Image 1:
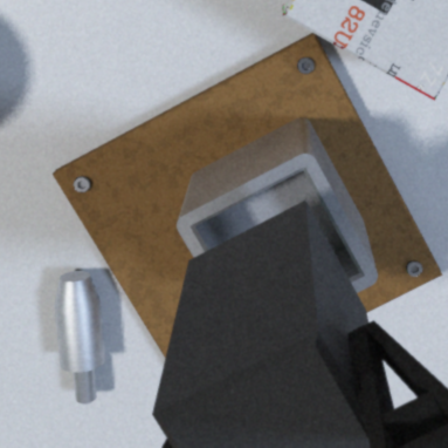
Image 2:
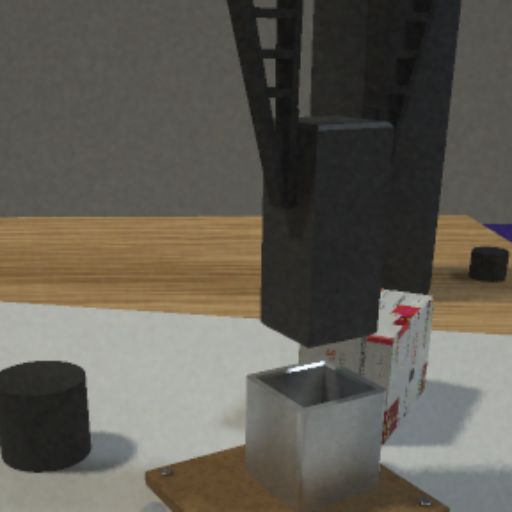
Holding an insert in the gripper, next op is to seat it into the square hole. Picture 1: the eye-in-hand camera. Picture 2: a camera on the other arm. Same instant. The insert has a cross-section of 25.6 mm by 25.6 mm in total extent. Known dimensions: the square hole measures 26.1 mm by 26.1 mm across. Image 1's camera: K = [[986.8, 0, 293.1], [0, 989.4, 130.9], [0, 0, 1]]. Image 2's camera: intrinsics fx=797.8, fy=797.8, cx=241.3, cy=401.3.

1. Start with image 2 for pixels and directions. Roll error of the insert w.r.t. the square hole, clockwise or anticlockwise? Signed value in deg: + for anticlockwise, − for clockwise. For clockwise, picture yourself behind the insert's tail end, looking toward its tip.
0

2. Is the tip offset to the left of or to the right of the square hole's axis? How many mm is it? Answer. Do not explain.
0.0 mm

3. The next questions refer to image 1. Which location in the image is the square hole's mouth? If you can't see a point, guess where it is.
(278, 251)

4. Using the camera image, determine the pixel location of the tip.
(278, 282)

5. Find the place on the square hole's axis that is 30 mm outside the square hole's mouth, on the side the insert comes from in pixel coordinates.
(278, 308)

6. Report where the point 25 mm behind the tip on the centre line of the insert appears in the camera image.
(278, 337)

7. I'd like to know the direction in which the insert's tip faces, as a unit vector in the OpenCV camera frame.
[-0.02, -0.23, 0.97]

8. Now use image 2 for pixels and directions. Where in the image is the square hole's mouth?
(314, 383)

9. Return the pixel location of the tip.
(317, 330)

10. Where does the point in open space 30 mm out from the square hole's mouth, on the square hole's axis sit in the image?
(319, 291)

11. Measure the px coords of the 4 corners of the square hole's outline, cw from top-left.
(258, 377), (323, 362), (373, 389), (304, 406)

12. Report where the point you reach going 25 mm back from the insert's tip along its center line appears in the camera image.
(321, 249)

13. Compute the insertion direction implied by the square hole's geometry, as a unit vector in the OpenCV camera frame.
[-0.01, 0.91, 0.41]

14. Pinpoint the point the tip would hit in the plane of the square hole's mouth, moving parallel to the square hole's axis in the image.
(314, 383)

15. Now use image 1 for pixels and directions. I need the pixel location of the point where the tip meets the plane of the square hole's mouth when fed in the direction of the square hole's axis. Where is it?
(278, 251)
